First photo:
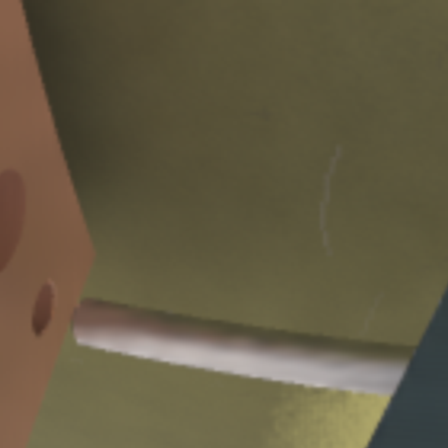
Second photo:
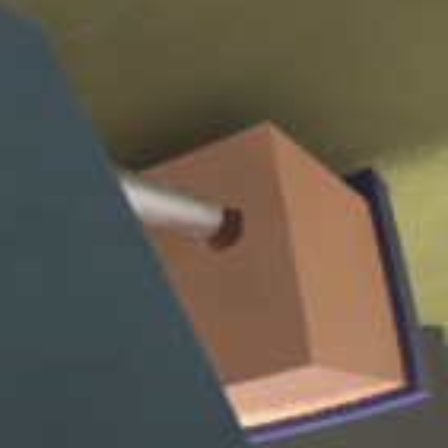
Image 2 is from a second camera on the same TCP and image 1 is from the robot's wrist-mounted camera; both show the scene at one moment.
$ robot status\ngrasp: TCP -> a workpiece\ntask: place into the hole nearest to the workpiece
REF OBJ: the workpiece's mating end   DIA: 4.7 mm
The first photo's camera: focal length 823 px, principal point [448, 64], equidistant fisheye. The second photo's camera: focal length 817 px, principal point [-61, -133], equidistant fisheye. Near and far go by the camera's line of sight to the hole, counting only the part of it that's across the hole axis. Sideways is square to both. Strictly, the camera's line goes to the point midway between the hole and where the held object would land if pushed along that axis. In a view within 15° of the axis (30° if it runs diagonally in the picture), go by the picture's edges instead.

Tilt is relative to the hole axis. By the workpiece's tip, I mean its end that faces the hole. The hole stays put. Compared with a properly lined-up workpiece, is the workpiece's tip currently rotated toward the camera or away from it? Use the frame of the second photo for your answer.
The tip is rotated 7° toward the camera.
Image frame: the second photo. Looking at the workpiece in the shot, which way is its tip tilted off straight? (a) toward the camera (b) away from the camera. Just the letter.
a
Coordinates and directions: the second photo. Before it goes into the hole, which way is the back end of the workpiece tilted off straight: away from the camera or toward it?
The back end is tilted 7° away from the camera.
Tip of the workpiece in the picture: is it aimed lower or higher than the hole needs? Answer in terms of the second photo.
higher
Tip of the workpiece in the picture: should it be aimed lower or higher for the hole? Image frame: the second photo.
lower
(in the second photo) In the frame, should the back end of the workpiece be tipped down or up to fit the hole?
up
